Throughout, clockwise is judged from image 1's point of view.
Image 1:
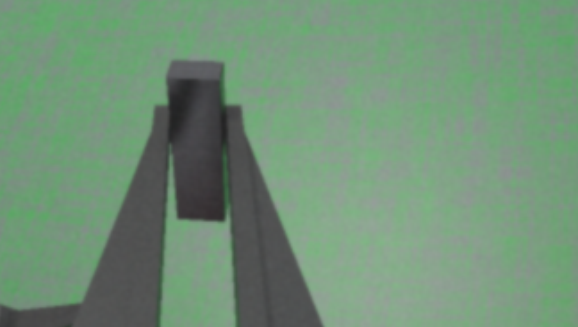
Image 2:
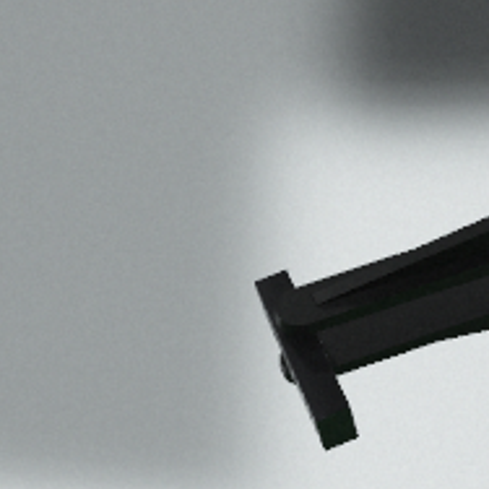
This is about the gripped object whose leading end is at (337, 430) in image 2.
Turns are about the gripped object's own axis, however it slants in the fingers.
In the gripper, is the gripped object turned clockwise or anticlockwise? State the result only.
Clockwise
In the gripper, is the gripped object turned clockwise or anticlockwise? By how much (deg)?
Clockwise, 9°
